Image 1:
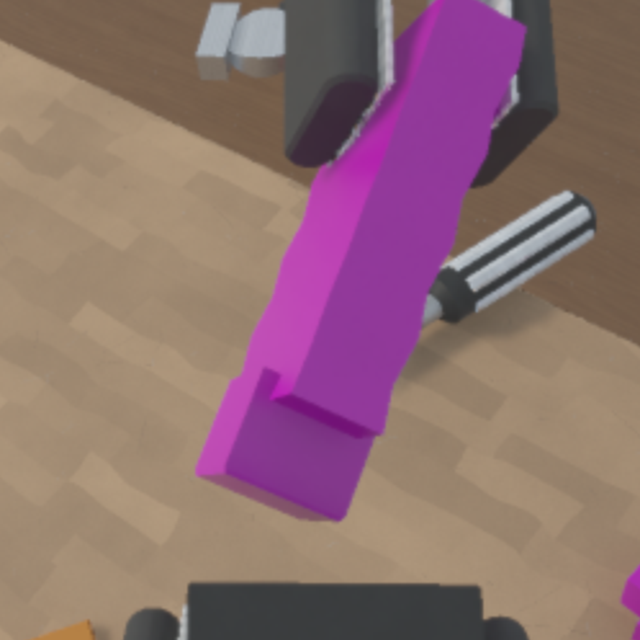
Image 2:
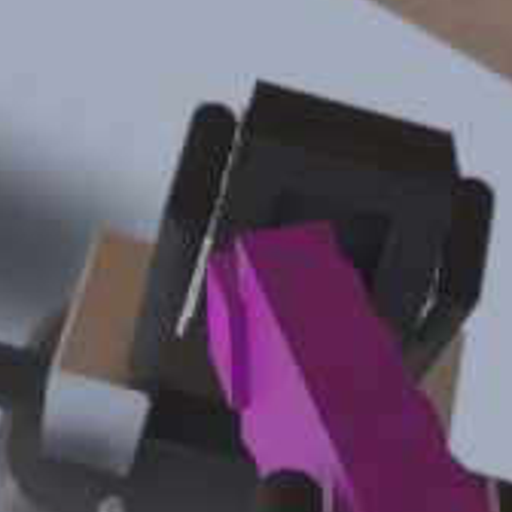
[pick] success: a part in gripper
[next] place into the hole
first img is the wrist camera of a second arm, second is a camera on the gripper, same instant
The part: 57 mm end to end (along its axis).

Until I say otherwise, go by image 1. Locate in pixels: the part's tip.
(264, 498)

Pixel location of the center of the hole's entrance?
(322, 598)

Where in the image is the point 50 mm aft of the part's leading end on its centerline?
(418, 100)

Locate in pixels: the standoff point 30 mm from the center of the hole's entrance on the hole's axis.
(319, 333)

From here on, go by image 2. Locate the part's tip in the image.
(264, 292)

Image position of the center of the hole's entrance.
(322, 260)

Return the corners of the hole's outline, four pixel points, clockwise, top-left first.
(277, 186), (401, 220), (366, 331), (245, 299)

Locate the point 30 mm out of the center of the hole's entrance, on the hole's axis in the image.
(312, 372)

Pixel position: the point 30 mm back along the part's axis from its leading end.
(340, 456)

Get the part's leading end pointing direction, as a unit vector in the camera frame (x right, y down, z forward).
[-0.28, -0.51, 0.82]

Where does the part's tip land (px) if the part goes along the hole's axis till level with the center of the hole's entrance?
(271, 257)

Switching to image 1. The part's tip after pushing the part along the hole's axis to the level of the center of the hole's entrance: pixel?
(264, 596)

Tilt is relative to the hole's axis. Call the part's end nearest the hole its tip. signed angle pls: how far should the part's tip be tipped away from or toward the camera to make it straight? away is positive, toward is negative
-4°

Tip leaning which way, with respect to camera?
Away from the camera.

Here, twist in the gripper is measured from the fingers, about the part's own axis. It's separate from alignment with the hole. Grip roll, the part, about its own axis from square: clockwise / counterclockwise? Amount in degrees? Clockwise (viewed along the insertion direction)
Counterclockwise, 2 degrees

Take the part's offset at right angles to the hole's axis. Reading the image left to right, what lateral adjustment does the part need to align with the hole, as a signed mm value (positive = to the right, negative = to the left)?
+6 mm

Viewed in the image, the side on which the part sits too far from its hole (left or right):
Left

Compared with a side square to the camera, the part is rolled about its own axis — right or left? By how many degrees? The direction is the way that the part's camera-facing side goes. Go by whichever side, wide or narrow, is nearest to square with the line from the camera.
Right, 15 degrees

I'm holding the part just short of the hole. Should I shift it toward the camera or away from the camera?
I should shift it away from the camera.

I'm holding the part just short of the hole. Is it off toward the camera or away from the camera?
It's off toward the camera.

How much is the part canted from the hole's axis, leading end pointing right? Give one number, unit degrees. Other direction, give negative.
-21

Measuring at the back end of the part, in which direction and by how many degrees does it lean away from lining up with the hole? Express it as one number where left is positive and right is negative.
-21°

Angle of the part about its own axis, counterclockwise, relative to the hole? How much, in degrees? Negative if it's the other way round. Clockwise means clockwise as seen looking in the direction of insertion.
16

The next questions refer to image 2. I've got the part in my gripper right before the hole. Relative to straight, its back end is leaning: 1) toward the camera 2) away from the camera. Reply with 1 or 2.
2

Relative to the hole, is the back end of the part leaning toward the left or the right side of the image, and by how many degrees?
Toward the right side, 20 degrees

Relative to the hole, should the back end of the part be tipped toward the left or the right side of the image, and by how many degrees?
Toward the left side, 20 degrees
